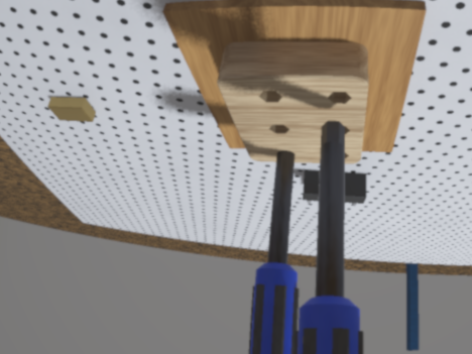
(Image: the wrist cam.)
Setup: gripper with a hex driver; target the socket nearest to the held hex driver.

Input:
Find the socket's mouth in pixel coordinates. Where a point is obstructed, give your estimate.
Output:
(339, 97)
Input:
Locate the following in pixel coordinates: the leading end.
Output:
(333, 125)
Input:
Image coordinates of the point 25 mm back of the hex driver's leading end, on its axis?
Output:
(331, 184)
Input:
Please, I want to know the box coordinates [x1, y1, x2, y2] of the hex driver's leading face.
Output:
[323, 120, 342, 131]
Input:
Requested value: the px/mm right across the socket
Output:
2.7
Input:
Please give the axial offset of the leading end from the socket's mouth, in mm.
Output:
9.2
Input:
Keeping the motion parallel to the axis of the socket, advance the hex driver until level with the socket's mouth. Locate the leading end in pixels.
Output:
(334, 105)
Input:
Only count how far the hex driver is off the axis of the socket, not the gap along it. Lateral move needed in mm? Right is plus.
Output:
1.9 mm
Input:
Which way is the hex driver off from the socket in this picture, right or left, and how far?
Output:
Left, 1.9 mm
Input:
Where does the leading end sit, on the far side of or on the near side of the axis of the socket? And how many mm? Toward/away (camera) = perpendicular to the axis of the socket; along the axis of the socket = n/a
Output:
5.5 mm to the far side
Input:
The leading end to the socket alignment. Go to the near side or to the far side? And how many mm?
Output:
5.5 mm to the near side
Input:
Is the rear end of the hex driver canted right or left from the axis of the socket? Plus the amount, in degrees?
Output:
1° right
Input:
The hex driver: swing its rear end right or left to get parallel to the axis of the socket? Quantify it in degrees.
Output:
1° left
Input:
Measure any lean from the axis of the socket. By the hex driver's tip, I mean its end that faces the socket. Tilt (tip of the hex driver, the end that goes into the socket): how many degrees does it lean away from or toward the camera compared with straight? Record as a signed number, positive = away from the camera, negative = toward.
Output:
6°
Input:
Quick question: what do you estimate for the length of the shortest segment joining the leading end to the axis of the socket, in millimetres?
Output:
5.8
